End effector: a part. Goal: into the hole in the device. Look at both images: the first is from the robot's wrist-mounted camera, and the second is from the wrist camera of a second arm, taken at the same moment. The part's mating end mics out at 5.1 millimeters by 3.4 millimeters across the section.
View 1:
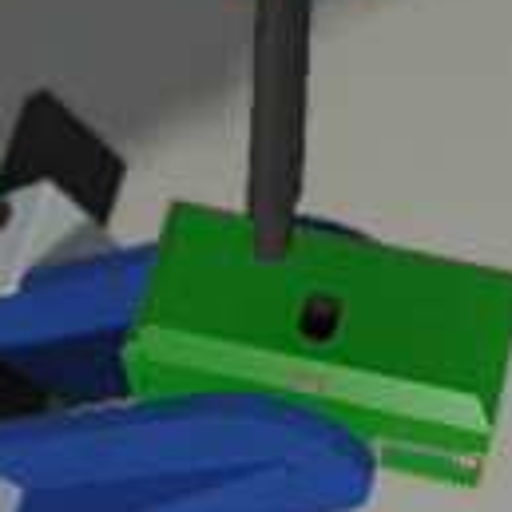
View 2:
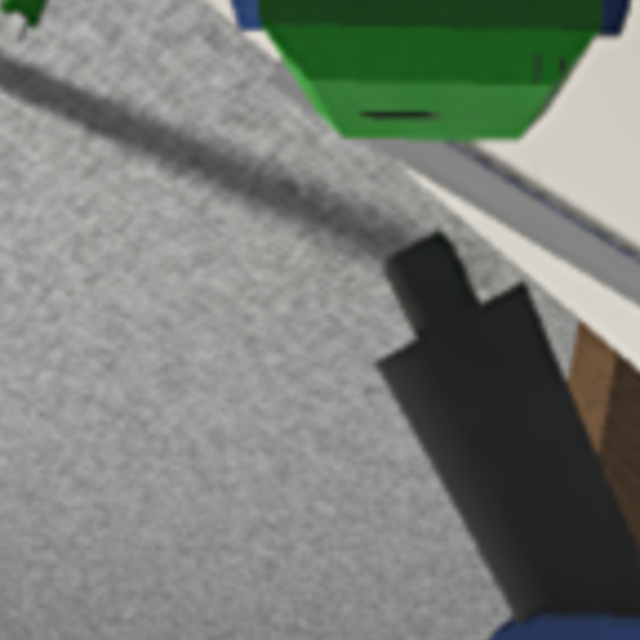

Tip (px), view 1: (272, 251)
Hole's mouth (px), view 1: (319, 316)
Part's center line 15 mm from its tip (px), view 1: (280, 93)
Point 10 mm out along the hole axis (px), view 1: (319, 259)
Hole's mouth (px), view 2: (401, 115)
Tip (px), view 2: (412, 245)
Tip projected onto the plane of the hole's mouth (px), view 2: (411, 107)
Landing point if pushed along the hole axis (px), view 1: (275, 299)
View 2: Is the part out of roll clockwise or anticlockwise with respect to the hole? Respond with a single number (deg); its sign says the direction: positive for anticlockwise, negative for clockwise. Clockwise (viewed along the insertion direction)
-1
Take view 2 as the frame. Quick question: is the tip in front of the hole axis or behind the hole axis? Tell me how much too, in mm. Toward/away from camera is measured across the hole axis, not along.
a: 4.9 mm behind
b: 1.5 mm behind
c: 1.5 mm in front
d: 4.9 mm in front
d
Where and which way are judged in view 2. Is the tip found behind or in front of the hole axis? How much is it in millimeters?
In front, 4.9 mm
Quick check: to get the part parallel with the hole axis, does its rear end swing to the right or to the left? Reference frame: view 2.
Left
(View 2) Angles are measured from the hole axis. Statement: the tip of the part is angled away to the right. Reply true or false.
false
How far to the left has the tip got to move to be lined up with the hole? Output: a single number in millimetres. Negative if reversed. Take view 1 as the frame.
-4.5
